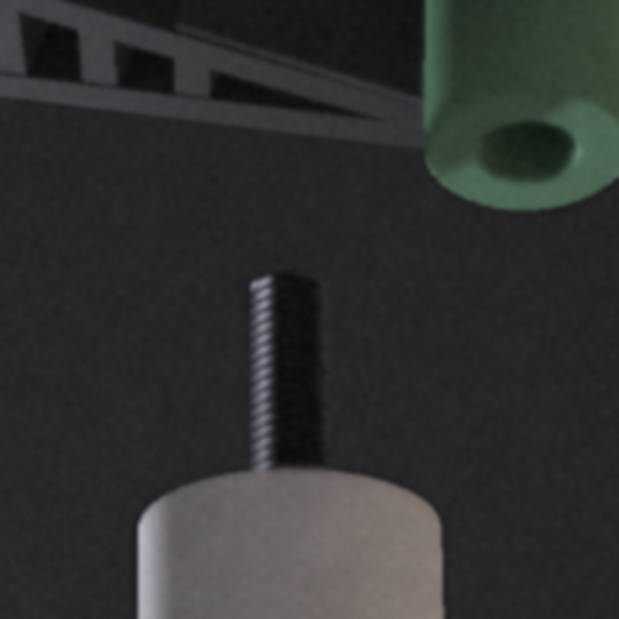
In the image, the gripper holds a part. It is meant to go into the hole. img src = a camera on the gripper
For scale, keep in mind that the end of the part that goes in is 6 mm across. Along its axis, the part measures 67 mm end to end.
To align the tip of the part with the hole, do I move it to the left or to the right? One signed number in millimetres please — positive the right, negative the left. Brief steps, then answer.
Leading end at [289, 286], hole at [528, 153]
Gap along the axis ≈ 4.3 mm
Pushed straight in, it lands at [290, 239]
Its miss has a component of 235.7 px to the left
Scale that way ≈ 13.33 px/mm
Offset = 235.7 / 13.33 = 17.7 mm
Final answer: 17.7
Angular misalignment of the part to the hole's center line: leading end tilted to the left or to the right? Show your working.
Leading end at [289, 286]
20 mm back along its center line: [290, 526]
If it were straight, that would be at [279, 522]
The difference has a component of 10.2 px to the right
At about 13.6 px/mm, that's 10.2 / 13.6 = 0.8 mm
Its back end leans asin(0.8 / 20) = 2° that way, so its leading end points to the left
Final answer: left
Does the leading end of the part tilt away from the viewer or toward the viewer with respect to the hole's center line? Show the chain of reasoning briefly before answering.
If it were straight, the part would be seen about 58° from end-on
It's seen about 60° from end-on
Its back end leans 60 - 58 = 2° away from the viewer, so its leading end points toward the viewer
Final answer: toward
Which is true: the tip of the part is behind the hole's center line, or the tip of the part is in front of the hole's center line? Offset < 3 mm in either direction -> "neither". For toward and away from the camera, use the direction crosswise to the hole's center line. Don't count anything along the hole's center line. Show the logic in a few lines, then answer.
Leading end at [289, 286], hole at [528, 153]
Gap along the axis ≈ 4.3 mm
Pushed straight in, it lands at [290, 239]
Its miss has a component of 88.2 px away from the viewer
Scale that way ≈ 7.67 px/mm
Offset = 88.2 / 7.67 = 11.5 mm
Final answer: behind
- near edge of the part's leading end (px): [287, 267]
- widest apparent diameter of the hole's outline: 100 px
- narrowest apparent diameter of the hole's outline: 59 px
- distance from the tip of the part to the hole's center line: 21.1 mm
